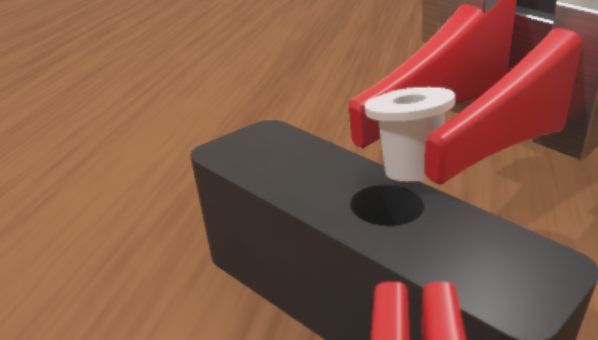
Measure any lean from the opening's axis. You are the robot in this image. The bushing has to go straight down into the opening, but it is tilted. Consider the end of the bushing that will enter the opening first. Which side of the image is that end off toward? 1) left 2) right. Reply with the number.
2
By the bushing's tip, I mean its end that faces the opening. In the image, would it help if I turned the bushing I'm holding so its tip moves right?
No
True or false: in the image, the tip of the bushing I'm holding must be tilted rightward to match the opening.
False
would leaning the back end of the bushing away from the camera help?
no
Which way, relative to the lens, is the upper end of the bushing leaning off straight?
Away from the lens
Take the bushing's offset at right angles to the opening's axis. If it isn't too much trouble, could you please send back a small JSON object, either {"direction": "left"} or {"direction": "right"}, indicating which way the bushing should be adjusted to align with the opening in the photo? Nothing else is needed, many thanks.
{"direction": "left"}
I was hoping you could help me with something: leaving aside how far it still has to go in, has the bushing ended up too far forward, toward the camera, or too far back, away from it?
back
